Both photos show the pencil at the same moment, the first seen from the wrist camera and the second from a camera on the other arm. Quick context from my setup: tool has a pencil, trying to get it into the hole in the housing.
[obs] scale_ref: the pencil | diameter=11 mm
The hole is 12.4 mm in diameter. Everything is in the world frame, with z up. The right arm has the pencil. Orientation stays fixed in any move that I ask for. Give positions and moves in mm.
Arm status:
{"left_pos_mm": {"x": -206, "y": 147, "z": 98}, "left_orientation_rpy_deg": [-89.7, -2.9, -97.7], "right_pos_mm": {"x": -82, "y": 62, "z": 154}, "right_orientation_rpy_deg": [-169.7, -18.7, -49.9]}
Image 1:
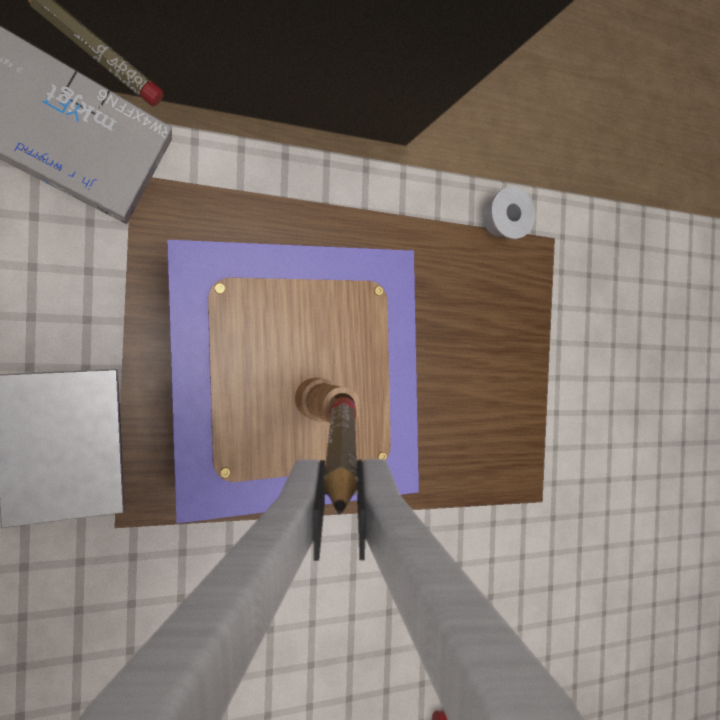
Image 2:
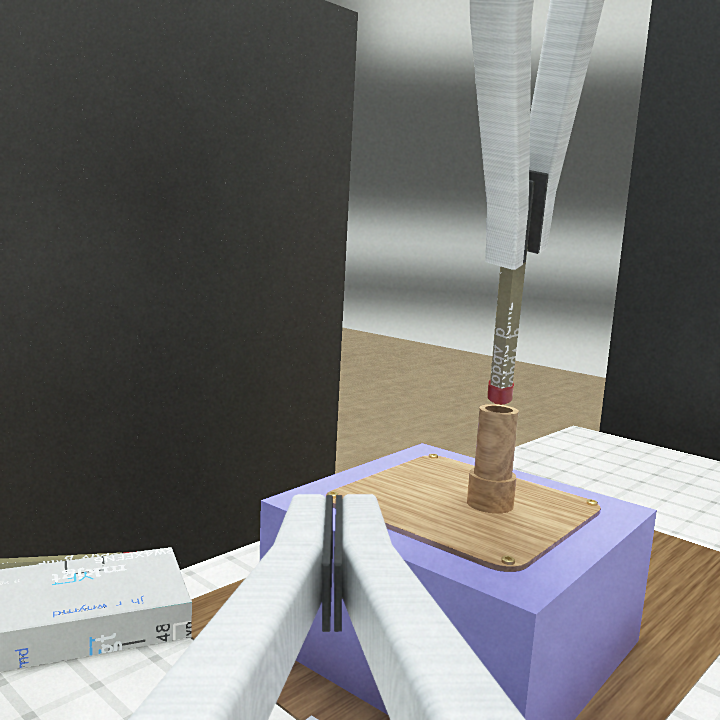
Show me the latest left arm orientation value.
[-89.7, -2.9, -97.7]
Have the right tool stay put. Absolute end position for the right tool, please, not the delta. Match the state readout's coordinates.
{"x": -82, "y": 62, "z": 154}
